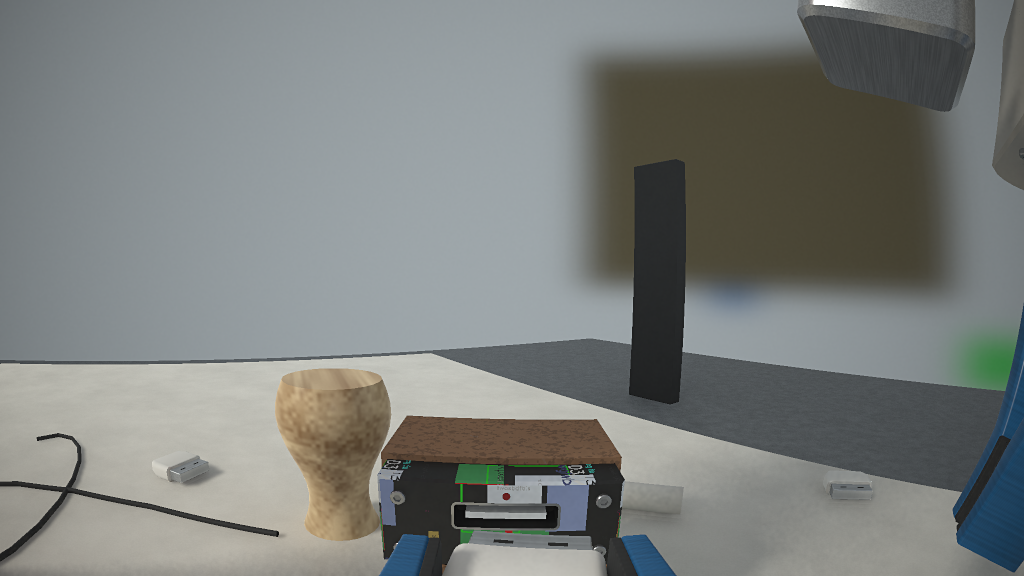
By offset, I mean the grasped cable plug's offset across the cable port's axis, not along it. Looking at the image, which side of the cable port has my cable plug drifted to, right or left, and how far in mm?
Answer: Right, 5.7 mm
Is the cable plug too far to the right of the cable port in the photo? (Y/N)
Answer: Y
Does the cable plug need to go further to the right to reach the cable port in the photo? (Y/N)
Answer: N
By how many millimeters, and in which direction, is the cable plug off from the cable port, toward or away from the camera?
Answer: 2.0 mm toward the camera
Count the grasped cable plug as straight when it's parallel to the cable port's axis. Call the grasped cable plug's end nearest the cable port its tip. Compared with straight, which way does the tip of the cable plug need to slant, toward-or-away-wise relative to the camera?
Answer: Toward the camera
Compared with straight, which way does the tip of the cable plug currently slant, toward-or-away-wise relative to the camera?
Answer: Away from the camera
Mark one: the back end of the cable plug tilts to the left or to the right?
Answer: left
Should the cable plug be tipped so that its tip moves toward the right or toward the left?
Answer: Its tip should move toward the left.
